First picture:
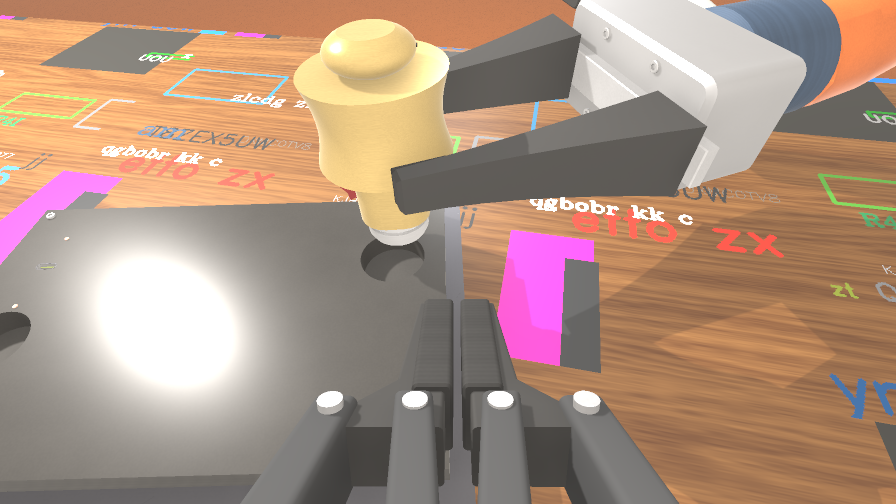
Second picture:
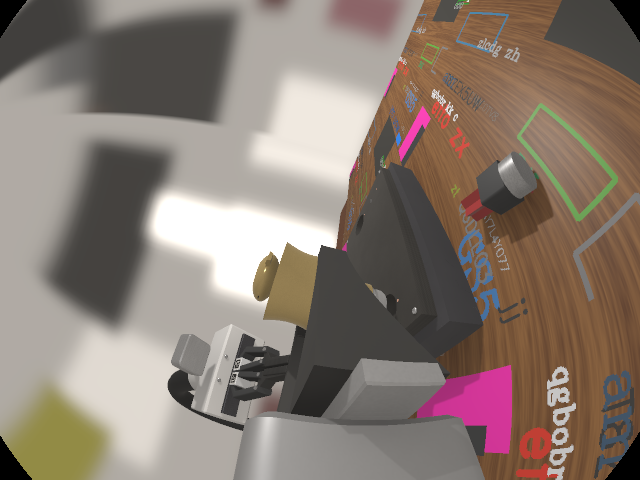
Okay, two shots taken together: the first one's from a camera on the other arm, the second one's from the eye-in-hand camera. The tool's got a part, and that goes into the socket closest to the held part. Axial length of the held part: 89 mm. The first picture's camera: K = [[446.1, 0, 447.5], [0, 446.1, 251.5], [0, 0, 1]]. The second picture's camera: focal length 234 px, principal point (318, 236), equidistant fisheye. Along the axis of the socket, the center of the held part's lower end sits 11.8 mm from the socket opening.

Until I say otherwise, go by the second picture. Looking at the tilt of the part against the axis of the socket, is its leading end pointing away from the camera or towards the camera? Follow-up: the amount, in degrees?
away, 1°
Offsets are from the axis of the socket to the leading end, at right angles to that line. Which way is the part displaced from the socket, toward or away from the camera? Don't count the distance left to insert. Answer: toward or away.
toward
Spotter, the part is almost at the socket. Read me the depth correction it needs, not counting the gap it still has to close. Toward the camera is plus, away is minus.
-9 mm
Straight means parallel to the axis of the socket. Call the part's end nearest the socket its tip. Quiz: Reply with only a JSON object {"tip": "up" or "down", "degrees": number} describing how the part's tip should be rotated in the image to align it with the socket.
{"tip": "up", "degrees": 3}
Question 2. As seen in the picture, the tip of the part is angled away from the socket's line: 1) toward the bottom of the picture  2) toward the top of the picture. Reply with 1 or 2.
1
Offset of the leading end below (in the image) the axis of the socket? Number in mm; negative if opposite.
-1
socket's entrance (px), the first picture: (392, 256)
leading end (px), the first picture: (399, 227)
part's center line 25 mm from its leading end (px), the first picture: (392, 184)
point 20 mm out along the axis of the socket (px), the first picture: (387, 227)
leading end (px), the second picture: (378, 309)
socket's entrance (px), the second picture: (386, 313)
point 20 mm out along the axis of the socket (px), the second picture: (363, 308)
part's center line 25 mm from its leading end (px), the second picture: (346, 301)
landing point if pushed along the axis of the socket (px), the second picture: (392, 312)
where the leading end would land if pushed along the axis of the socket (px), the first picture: (402, 244)
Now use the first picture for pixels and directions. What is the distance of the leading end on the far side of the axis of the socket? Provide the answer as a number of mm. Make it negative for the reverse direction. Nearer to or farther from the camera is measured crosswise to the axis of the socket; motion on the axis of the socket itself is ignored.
7
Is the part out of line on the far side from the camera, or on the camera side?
On the far side from the camera, 7 mm.
